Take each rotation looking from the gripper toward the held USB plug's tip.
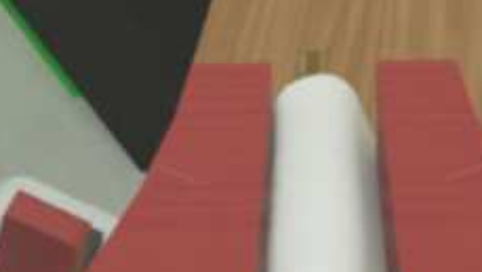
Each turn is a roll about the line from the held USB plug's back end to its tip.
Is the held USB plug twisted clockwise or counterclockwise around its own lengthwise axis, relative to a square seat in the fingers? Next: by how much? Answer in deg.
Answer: 20 degrees counterclockwise
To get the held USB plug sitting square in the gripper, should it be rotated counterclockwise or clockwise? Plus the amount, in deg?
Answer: 20 degrees clockwise
